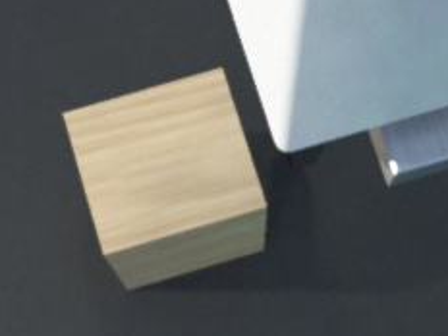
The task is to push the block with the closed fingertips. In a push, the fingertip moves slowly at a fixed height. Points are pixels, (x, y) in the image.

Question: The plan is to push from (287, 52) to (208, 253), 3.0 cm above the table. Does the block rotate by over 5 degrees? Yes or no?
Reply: Yes
